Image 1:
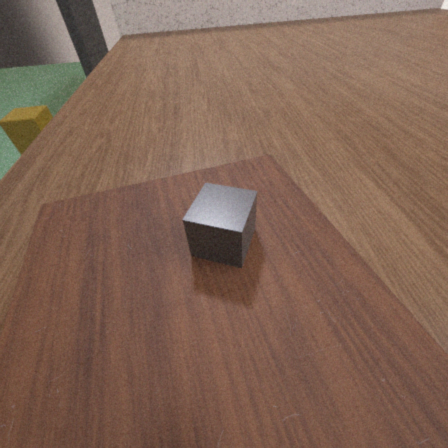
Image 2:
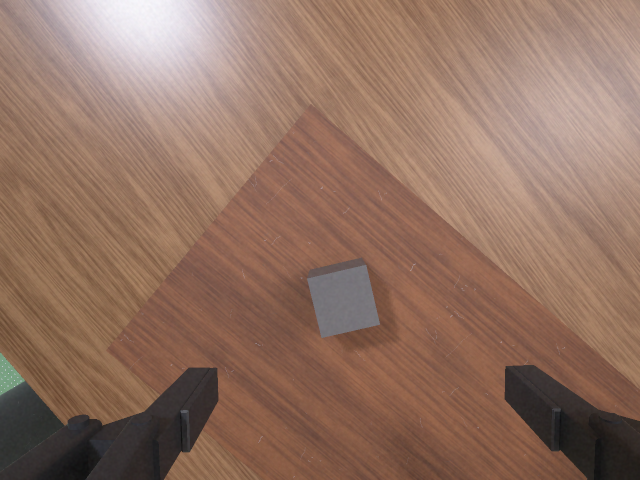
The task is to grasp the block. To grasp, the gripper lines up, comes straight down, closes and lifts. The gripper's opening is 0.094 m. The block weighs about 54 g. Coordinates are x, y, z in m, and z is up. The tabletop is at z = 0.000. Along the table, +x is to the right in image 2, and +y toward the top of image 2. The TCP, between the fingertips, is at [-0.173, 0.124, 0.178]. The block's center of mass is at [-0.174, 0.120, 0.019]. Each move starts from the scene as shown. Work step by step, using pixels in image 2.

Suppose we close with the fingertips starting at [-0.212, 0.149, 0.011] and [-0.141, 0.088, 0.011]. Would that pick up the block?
Open fingertips: [288, 252] and [388, 337]
Their height above the table: 0.011 m
Way in: clear.
The fingers overlap it by 0.027 m from their tips.
Width at the pads: 0.051 m
Once gripped, the pads press on it about 10° from head-on.
Weight: about 54 g
Center of mass: [342, 295], 0.003 m horizontally from the middle of where it's gripped
The pads can hold that.
Answer: Yes

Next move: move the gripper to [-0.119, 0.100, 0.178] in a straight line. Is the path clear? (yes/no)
Path of the gripper's tip: [360, 383] to [523, 455]
Height above the table: 0.178 m to 0.178 m
Nothing is in the way.
Answer: yes

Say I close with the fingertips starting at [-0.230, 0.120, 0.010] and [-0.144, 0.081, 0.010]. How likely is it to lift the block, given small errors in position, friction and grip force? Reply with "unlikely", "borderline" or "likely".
Open fingertips: [263, 292] and [383, 346]
Their height above the table: 0.010 m
Way in: clear.
The fingers overlap it by 0.028 m from their tips.
They meet a corner or a slope.
That's too steep for friction to hold.
Answer: unlikely

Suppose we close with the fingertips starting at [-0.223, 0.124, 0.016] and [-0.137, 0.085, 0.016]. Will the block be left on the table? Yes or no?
Open fingertips: [272, 288] and [394, 343]
Their height above the table: 0.016 m
Way in: clear.
The fingers overlap it by 0.023 m from their tips.
They meet a corner or a slope.
That's too steep for friction to hold.
Answer: Yes

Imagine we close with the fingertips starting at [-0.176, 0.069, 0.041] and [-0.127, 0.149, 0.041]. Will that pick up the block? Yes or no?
Open fingertips: [339, 379] and [417, 257]
Their height above the table: 0.041 m
Way in: clear.
Between the pads: nothing. They close 0.003 m short of it.
Answer: No
